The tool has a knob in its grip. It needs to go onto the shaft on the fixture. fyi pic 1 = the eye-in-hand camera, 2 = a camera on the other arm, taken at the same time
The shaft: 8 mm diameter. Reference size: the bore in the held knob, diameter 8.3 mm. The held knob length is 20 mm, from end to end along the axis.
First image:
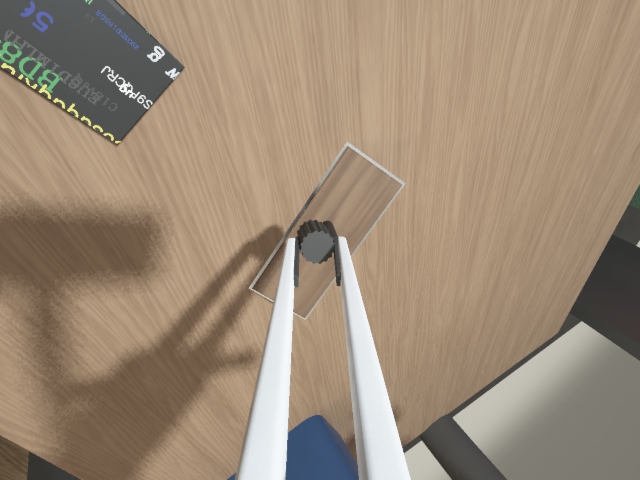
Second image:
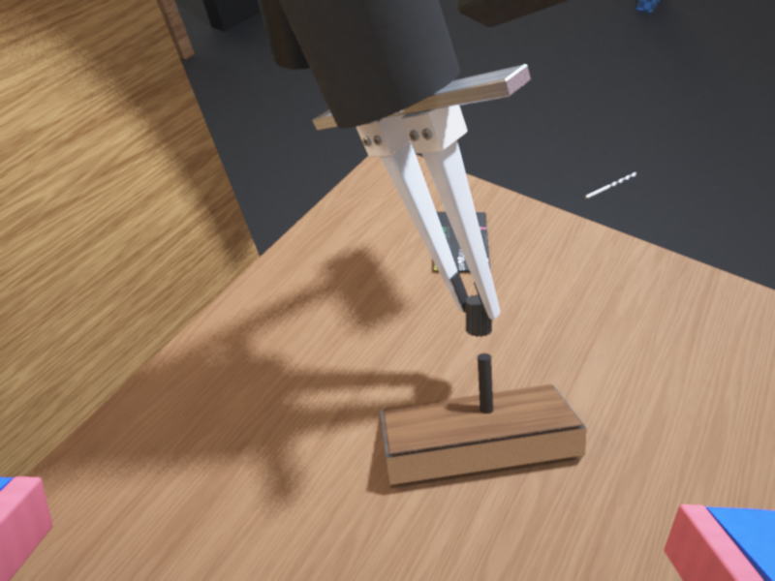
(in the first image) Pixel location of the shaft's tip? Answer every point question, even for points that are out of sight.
(333, 245)

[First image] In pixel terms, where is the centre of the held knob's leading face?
(312, 234)

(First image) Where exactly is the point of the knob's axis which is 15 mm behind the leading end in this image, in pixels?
(316, 244)

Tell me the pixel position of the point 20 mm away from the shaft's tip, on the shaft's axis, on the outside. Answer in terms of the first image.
(337, 258)

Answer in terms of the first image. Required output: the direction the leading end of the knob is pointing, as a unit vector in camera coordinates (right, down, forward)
[-0.14, -0.30, 0.94]

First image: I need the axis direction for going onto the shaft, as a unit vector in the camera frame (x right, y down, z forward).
[-0.07, -0.30, 0.95]

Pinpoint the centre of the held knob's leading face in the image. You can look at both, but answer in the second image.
(478, 330)

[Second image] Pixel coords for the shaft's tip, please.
(484, 356)

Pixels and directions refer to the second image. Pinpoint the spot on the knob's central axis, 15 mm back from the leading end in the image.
(478, 307)

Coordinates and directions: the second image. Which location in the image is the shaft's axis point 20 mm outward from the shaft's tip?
(482, 324)

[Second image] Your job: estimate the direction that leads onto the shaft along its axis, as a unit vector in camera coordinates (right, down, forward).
[0.11, 0.93, 0.36]

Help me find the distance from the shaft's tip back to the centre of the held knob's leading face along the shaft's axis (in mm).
9.5 mm

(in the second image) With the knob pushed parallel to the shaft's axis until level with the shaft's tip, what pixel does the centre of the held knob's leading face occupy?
(479, 344)

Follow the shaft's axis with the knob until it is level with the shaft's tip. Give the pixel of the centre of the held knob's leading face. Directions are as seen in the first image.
(311, 229)

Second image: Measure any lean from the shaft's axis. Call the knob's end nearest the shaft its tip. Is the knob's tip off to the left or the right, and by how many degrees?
The left, 3°

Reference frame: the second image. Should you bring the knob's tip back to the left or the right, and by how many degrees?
The right, 3°

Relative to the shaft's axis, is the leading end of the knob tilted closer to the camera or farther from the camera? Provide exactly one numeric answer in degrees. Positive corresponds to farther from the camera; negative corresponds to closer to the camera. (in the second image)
3

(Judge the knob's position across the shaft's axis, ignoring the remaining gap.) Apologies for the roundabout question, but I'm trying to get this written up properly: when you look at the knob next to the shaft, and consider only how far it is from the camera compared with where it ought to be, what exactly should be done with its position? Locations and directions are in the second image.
Move it closer to the camera

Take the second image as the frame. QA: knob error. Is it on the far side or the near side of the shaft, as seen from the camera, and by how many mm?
Far side, 14.2 mm

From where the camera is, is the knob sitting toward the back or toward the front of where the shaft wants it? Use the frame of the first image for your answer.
front

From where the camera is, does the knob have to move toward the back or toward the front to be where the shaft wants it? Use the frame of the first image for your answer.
back

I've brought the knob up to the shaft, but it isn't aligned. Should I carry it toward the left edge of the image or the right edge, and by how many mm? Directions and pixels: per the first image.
The right edge, 8.8 mm

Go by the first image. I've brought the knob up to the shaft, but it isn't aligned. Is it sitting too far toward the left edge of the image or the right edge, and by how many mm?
The left edge, 8.8 mm
